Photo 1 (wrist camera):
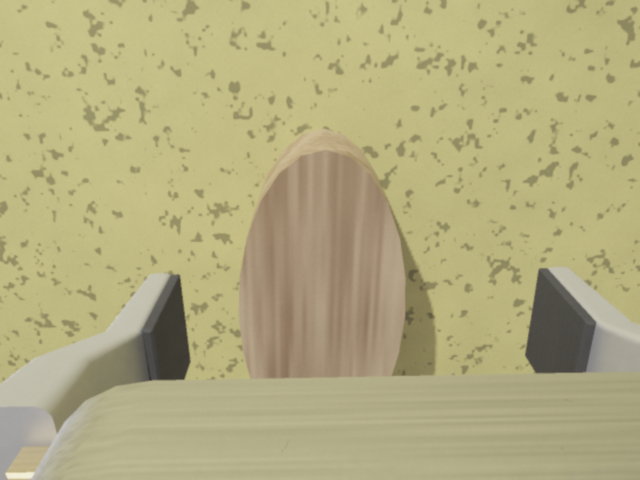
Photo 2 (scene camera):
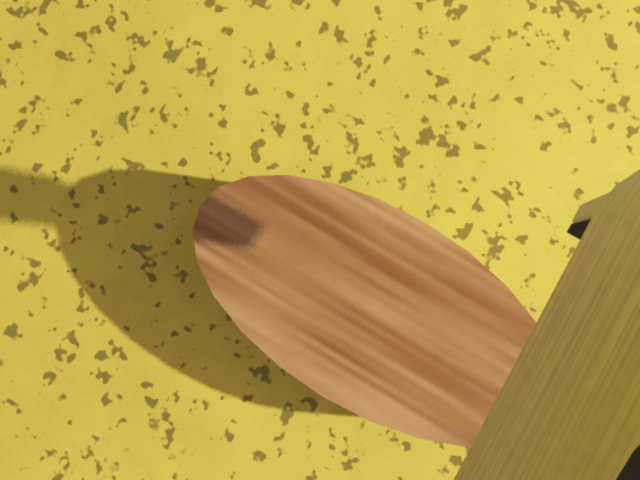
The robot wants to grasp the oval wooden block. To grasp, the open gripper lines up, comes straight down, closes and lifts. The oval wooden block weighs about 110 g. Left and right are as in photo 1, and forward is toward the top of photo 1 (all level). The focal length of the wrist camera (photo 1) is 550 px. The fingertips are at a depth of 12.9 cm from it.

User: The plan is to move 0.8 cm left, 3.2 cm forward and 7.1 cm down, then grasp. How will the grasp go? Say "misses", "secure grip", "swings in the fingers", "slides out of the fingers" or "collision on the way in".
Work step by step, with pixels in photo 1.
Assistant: Open fingertips: (196, 124) and (441, 120)
Their height above the table: 2.0 cm
Way in: clear.
The fingers overlap it by 1.3 cm from their tips.
They meet a corner or a slope.
That's too steep for friction to hold.
Answer: slides out of the fingers

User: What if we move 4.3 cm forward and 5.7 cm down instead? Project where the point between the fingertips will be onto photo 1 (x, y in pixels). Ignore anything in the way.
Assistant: (347, 94)
